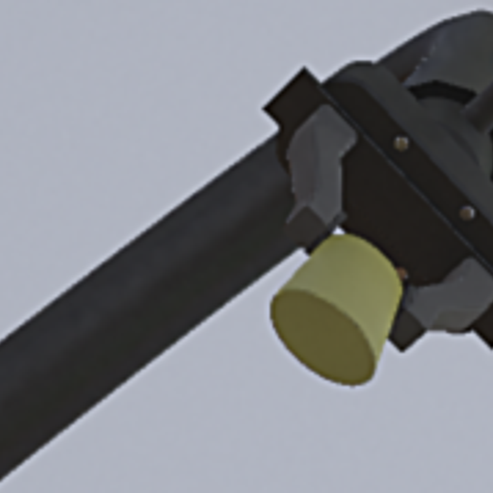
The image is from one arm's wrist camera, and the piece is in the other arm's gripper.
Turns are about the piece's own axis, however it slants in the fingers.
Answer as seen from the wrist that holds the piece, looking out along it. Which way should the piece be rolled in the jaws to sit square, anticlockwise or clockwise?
anticlockwise

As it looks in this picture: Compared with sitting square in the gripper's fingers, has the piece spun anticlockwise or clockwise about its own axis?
anticlockwise

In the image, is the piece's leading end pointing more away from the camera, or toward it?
toward
